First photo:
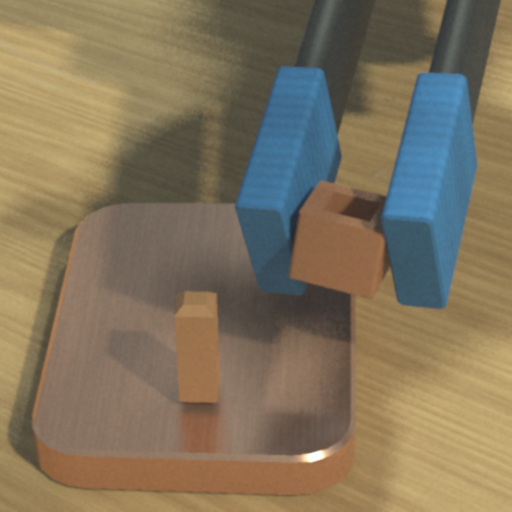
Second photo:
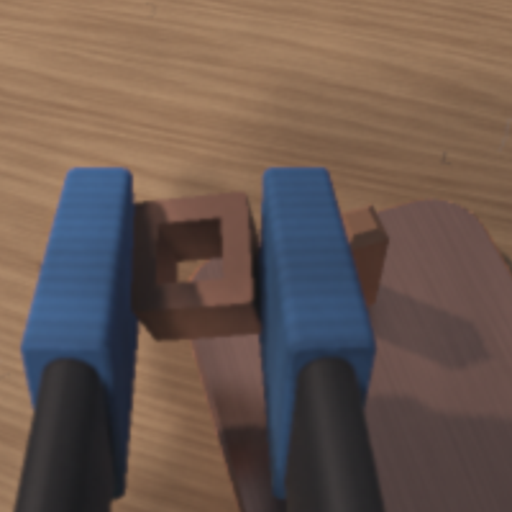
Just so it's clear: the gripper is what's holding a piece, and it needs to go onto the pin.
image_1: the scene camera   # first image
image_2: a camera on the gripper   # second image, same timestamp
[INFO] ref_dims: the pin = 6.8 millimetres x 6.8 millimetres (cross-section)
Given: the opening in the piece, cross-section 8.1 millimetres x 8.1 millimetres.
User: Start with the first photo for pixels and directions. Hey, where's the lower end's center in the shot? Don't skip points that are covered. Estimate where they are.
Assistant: (340, 271)
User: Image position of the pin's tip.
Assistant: (195, 298)
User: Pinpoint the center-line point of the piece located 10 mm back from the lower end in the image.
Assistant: (349, 219)
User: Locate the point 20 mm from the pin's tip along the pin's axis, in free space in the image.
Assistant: (190, 200)
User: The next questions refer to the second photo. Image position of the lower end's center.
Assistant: (207, 287)
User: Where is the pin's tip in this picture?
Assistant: (360, 221)
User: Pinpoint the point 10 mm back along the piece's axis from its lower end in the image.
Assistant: (193, 257)
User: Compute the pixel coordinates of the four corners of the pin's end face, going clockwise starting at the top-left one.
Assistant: (344, 214), (367, 208), (377, 228), (353, 234)
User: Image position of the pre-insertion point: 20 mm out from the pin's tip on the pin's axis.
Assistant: (374, 127)
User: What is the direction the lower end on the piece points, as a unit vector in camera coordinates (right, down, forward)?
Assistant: [0.19, 0.56, 0.81]
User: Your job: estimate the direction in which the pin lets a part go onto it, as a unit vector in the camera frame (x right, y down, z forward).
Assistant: [0.07, 0.71, 0.70]
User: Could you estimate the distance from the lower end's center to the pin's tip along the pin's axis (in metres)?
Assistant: 0.002 m
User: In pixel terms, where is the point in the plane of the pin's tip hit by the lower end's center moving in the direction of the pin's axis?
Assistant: (208, 295)
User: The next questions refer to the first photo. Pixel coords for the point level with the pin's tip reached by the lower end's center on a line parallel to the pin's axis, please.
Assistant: (340, 281)
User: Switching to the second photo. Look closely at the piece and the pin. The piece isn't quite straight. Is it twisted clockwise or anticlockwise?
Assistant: clockwise
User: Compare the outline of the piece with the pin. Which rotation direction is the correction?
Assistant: Counterclockwise
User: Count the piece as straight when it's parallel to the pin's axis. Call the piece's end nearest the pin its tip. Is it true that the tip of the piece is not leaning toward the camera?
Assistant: Yes
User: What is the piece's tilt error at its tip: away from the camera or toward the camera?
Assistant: The tip is off by 11° away from the camera.
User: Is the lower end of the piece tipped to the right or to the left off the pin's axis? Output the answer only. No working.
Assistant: right
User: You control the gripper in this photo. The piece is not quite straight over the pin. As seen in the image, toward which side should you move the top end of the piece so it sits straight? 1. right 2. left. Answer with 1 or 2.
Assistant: 1
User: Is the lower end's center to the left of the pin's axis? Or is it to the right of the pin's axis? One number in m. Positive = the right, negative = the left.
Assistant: -0.021
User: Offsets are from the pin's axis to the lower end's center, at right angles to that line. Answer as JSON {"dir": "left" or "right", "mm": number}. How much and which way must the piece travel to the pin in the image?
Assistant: {"dir": "right", "mm": 21}
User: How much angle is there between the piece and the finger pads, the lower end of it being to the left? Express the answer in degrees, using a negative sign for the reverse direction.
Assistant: -11
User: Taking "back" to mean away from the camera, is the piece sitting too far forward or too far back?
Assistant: too far forward
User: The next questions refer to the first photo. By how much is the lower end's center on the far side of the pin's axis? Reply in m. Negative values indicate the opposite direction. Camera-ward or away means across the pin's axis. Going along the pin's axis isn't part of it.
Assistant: 0.004
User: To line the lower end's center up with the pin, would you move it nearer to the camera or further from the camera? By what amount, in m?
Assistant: nearer, 0.004 m
